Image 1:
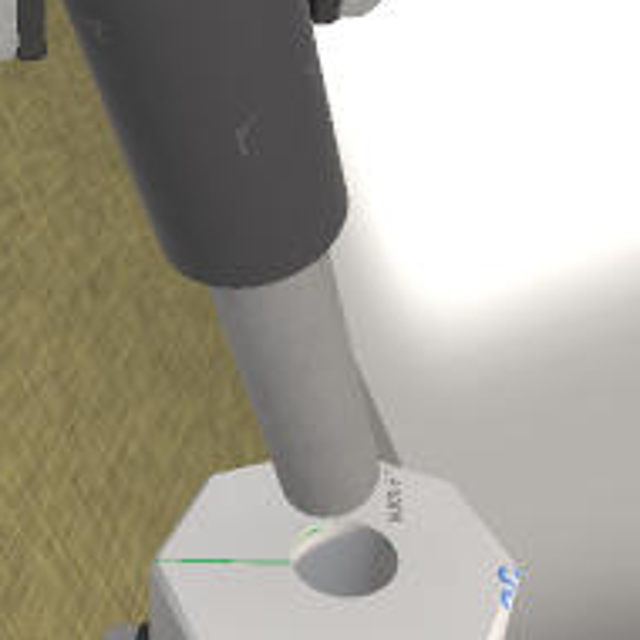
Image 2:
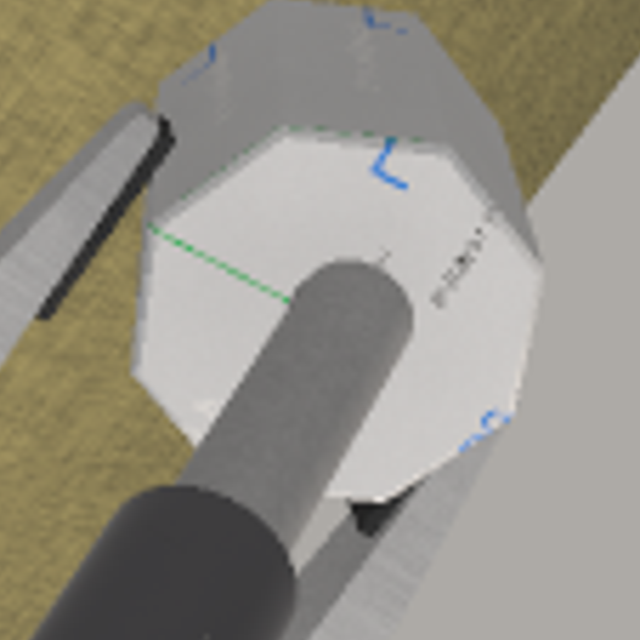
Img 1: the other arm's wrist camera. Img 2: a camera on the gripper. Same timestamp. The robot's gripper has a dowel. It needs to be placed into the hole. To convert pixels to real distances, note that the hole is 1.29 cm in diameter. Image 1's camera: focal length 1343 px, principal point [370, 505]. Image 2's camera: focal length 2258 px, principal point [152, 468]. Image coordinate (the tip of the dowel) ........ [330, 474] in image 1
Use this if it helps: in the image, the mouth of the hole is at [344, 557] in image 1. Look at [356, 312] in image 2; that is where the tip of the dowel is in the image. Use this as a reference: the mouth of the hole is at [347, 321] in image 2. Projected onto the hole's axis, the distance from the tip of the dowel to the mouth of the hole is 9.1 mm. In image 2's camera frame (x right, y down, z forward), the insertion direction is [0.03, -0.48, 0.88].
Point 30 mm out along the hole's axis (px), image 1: [370, 355]
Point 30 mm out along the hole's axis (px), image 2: [363, 461]
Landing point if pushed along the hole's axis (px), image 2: [351, 275]
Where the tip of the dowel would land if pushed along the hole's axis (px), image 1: [323, 529]
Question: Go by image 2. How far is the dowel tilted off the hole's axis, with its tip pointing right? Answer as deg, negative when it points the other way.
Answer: +21
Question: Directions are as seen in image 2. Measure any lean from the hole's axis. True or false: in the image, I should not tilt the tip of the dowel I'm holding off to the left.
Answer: False
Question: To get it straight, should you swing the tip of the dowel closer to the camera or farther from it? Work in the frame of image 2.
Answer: farther
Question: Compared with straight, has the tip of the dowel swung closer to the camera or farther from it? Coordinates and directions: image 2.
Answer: closer
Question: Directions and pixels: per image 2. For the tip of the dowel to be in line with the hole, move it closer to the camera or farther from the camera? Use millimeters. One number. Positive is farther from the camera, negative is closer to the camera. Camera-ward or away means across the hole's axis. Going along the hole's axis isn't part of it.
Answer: +5
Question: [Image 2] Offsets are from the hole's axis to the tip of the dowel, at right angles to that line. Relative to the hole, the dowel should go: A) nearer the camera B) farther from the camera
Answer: B
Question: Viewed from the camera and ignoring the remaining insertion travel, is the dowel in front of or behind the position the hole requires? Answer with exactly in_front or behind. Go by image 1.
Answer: behind
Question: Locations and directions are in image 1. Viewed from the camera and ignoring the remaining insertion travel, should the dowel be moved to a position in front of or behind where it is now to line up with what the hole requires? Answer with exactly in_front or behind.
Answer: in_front
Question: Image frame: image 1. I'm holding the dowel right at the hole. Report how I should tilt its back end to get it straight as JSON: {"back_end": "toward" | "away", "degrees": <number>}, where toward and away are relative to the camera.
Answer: {"back_end": "away", "degrees": 17}
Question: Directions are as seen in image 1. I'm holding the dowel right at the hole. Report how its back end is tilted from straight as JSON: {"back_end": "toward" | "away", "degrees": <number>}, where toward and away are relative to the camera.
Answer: {"back_end": "toward", "degrees": 17}
